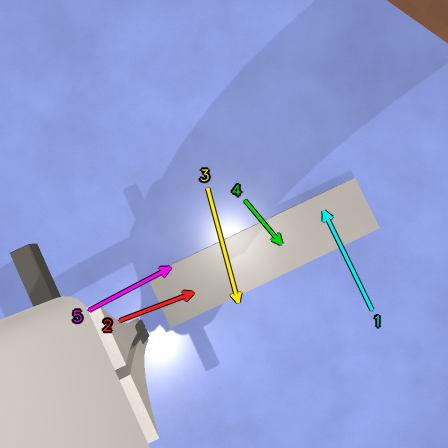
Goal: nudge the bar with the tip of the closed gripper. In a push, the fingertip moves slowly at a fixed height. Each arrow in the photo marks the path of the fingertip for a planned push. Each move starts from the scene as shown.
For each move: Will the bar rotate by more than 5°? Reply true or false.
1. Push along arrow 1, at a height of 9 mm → true
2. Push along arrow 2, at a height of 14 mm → false
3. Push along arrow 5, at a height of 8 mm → false
